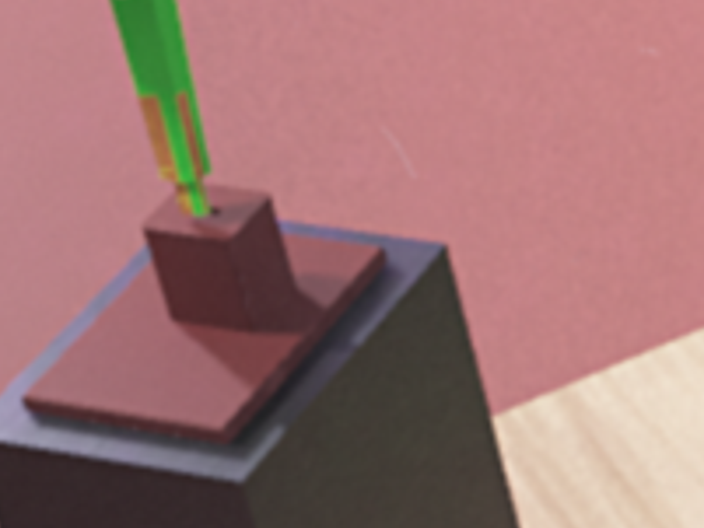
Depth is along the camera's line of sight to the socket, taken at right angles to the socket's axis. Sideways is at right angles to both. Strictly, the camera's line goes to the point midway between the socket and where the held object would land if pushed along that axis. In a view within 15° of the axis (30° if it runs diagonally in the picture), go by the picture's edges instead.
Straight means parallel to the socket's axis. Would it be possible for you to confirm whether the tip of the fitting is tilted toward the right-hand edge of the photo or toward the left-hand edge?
It is tilted toward the left-hand edge.

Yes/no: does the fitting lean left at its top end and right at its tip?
no

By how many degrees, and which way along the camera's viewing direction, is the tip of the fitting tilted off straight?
15.9° toward the camera

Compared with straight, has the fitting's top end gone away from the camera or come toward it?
Away

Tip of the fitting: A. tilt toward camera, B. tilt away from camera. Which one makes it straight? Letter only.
B

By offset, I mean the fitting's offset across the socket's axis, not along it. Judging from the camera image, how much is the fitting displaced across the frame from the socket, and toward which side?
1.6 mm toward the left

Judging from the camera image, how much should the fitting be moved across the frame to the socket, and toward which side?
1.6 mm toward the right

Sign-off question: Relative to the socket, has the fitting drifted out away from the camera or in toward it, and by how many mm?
In toward the camera, 2.6 mm
